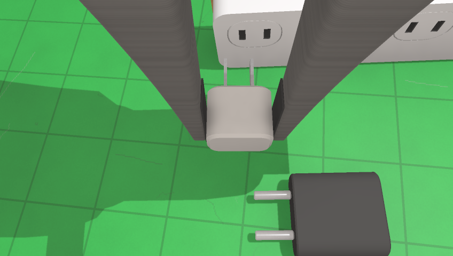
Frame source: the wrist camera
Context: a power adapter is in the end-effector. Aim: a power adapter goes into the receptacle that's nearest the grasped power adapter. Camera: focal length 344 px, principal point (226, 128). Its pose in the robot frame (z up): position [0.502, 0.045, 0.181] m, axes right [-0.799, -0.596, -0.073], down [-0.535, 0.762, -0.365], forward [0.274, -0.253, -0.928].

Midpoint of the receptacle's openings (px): (254, 34)
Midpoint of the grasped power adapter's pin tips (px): (238, 61)
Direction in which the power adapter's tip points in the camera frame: [0.00, -0.93, 0.37]
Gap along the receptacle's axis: 17 mm
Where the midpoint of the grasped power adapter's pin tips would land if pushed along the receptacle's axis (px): (237, 32)
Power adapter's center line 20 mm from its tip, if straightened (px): (238, 98)

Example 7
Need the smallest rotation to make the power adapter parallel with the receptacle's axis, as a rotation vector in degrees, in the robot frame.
[0, 0, 0]

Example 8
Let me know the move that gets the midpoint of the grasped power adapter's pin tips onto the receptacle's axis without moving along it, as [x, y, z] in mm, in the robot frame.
[-6.8, -5.1, -2.7]

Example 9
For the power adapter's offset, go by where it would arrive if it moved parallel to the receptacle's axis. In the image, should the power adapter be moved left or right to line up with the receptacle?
Right

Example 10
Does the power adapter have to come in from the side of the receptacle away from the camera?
No

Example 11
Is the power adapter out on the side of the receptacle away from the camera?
No
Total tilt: 0°
